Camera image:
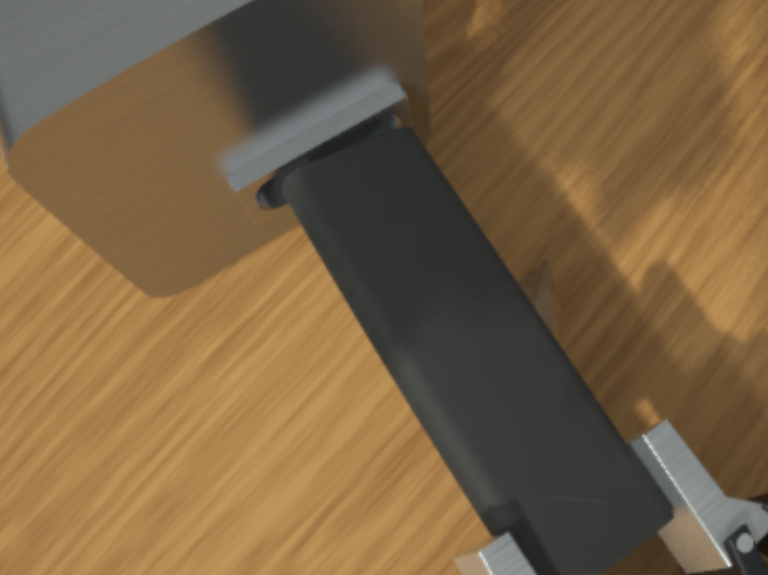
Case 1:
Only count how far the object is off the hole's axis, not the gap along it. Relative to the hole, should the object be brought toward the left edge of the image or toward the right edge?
It should be brought toward the left edge.
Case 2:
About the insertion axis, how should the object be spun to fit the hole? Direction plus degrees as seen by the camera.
CCW 16°
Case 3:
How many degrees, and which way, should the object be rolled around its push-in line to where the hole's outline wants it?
16° counterclockwise.
